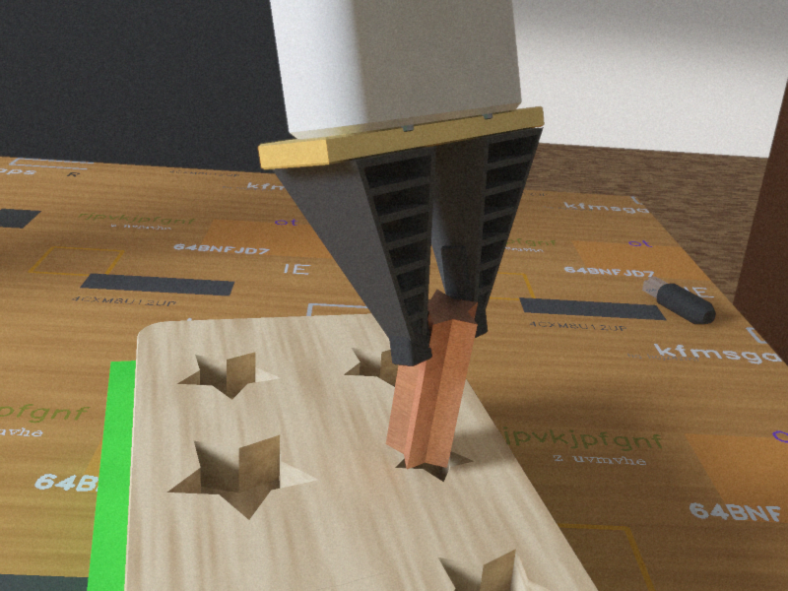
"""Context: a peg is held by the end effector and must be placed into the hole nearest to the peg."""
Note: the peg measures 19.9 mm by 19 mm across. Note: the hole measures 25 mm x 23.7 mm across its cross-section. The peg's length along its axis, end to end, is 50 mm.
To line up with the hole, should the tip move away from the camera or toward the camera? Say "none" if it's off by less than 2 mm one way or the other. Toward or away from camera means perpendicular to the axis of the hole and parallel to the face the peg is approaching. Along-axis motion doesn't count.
Away

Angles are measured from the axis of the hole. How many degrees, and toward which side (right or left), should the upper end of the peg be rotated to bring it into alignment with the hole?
4.1° to the left

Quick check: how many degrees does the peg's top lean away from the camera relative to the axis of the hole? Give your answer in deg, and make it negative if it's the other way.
-5.7

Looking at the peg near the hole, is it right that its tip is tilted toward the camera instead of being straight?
No
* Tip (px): (420, 449)
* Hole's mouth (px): (431, 456)
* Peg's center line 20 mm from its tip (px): (430, 396)
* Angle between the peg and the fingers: 23.2°
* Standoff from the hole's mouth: 0.004 m
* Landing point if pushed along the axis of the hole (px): (419, 460)
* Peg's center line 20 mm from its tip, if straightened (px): (425, 391)
